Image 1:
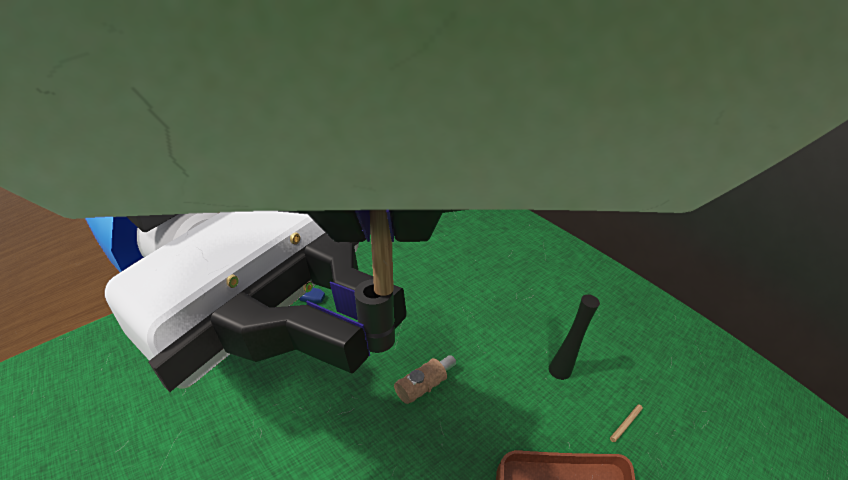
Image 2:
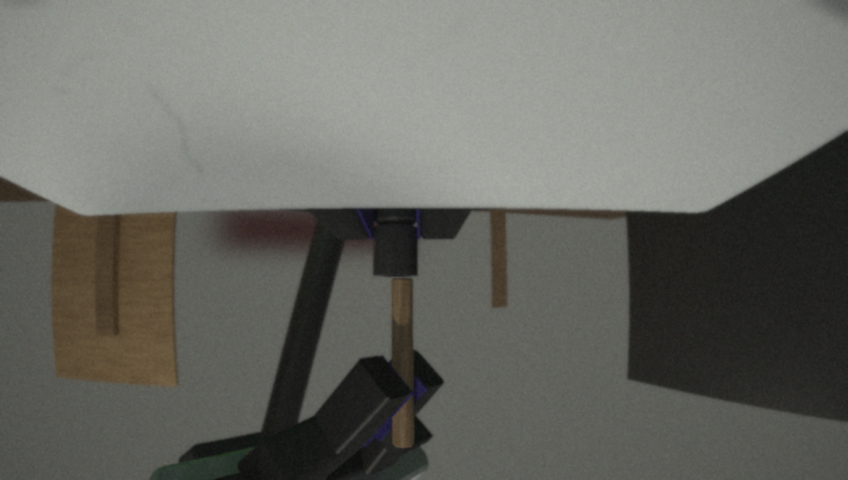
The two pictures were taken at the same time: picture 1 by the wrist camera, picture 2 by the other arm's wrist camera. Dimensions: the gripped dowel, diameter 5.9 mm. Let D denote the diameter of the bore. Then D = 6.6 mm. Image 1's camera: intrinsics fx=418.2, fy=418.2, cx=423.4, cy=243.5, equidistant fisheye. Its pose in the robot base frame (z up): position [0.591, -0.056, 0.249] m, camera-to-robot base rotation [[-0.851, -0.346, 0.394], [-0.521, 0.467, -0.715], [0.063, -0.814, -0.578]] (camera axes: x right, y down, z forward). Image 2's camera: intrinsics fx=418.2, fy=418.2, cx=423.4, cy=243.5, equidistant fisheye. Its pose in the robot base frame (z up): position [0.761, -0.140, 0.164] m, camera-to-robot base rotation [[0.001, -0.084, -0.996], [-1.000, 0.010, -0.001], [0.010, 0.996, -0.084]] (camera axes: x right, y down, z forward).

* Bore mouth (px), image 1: [373, 291]
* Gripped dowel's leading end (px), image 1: [383, 290]
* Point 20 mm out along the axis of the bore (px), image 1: [369, 237]
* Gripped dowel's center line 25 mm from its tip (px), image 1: [380, 220]
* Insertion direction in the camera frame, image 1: [-0.02, 0.83, 0.56]
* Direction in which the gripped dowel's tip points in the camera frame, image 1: [-0.02, 0.82, 0.56]
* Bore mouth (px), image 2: [395, 275]
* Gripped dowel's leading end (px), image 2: [402, 278]
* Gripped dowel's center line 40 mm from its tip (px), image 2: [402, 421]
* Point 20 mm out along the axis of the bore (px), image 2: [395, 350]
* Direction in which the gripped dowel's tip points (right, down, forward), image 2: [0.00, -0.99, 0.13]
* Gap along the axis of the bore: 0.5 mm
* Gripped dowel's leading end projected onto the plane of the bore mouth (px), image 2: [402, 276]
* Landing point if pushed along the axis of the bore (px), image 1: [383, 291]
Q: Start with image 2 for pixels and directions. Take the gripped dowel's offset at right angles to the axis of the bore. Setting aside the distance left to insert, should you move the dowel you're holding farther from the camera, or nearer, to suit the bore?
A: Nearer
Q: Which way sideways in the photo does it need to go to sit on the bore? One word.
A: left
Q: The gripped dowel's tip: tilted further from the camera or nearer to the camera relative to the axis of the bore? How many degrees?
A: 0°
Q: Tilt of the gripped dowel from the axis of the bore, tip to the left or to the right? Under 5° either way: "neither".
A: neither
